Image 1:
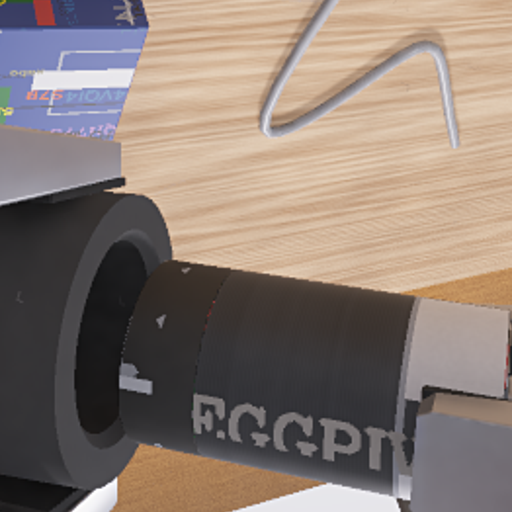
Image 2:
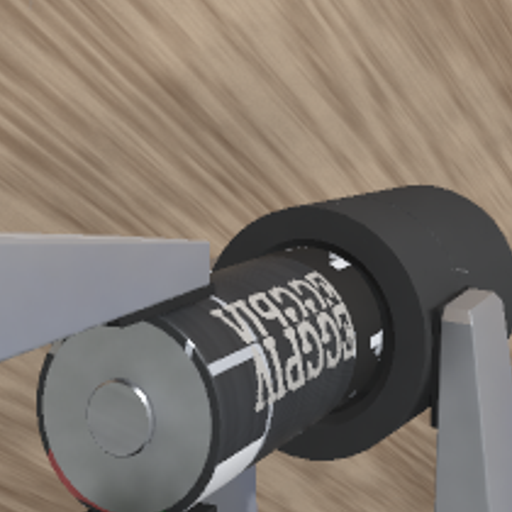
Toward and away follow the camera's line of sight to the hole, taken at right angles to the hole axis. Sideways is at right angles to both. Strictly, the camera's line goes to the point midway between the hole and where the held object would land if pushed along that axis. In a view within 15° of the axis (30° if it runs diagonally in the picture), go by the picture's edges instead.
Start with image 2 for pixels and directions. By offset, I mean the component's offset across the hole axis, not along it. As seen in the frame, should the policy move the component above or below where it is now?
Below
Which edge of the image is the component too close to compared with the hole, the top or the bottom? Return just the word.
top
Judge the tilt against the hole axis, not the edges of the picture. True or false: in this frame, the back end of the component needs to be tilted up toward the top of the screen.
True
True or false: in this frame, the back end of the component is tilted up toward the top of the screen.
False
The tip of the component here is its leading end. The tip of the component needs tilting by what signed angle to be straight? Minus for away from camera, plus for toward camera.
+2°
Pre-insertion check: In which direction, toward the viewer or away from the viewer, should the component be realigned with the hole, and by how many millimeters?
Away from the viewer, 2.6 mm
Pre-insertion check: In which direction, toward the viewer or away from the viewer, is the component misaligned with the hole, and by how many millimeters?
Toward the viewer, 2.6 mm
